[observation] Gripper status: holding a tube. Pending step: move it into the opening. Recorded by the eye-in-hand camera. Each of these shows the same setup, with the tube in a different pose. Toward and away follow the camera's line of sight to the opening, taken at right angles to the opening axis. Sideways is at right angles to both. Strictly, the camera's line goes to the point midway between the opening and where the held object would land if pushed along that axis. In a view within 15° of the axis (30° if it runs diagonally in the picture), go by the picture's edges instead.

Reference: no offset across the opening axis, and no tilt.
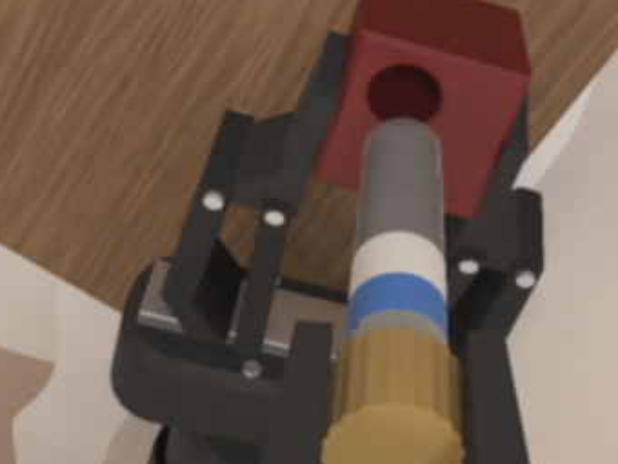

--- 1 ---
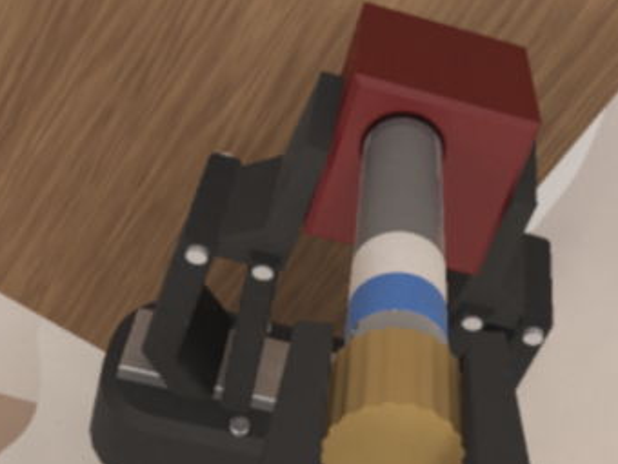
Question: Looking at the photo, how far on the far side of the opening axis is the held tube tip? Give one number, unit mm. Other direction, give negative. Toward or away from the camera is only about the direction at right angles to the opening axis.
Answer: 0.0
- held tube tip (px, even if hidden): (402, 148)
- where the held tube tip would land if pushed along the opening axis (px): (402, 148)

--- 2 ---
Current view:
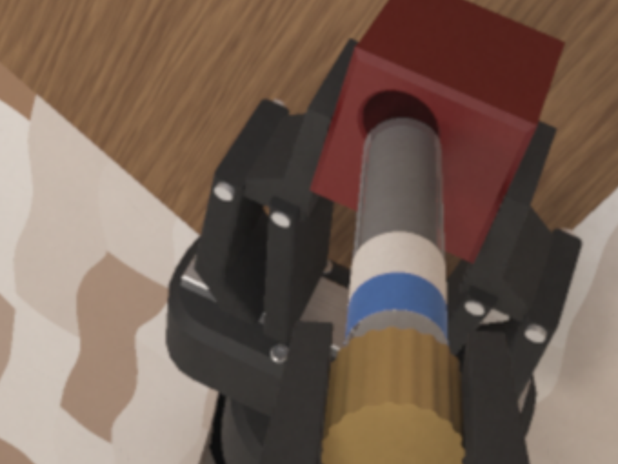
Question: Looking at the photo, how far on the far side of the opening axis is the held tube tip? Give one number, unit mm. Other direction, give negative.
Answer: 2.0
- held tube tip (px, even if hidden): (402, 148)
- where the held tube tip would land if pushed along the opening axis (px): (407, 140)

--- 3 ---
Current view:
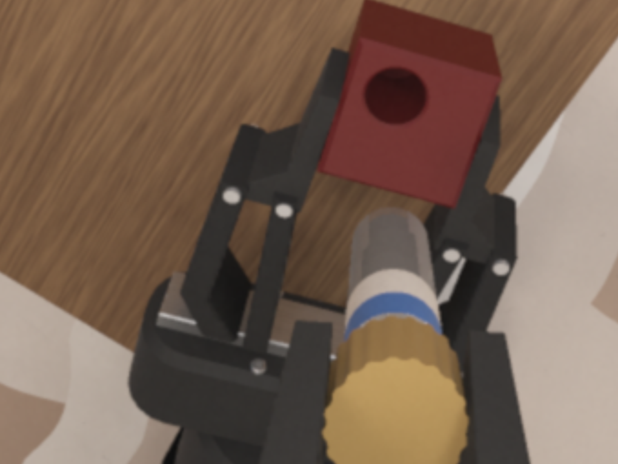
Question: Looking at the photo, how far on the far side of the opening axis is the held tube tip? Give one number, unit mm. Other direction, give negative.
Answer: 6.2
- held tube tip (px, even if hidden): (390, 242)
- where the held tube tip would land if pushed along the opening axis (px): (393, 119)

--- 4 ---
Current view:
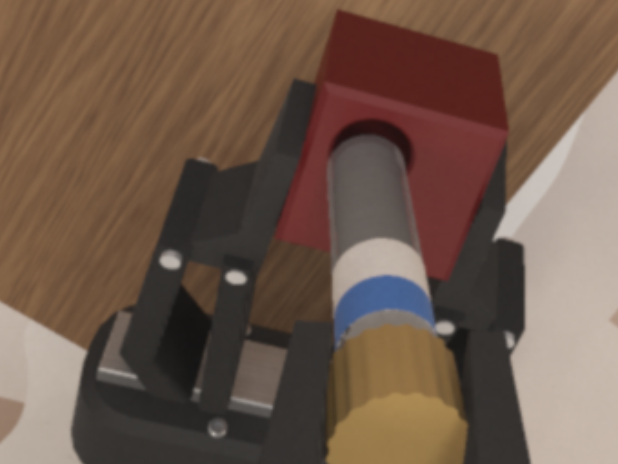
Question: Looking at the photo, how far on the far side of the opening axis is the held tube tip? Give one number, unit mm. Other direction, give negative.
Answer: 1.3
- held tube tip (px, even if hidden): (365, 167)
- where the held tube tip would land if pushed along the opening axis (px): (366, 160)

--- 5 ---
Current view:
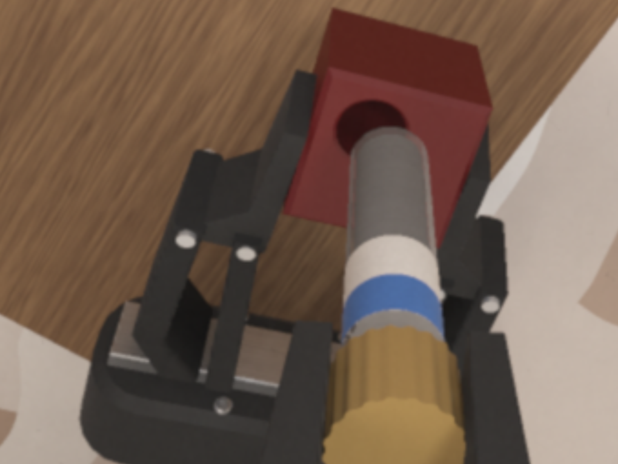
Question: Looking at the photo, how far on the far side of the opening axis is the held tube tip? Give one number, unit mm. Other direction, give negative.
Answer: -8.9
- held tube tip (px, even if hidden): (389, 158)
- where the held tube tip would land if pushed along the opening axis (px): (386, 98)

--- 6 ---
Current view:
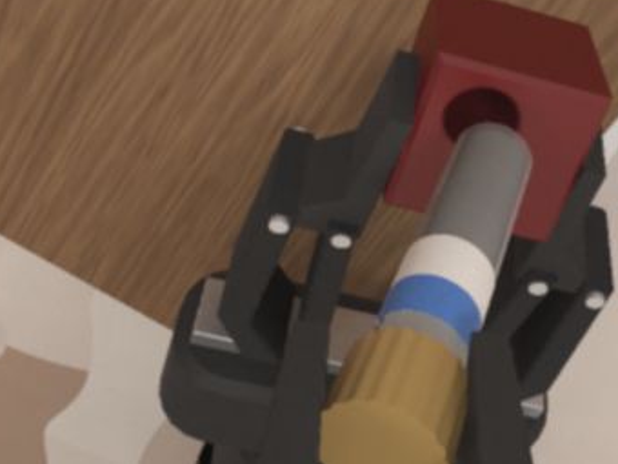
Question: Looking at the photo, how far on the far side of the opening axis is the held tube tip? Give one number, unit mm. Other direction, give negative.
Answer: -1.3
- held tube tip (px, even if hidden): (494, 154)
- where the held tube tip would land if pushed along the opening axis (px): (489, 116)

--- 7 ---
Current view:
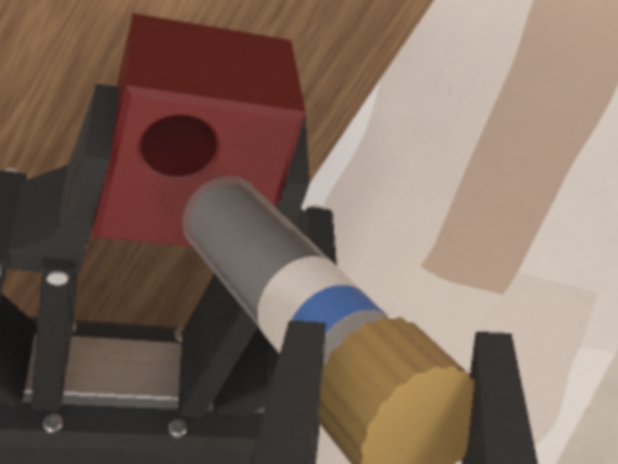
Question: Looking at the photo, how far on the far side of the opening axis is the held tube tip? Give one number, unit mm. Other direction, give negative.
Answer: -4.0
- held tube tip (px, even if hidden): (219, 211)
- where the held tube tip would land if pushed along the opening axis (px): (215, 131)
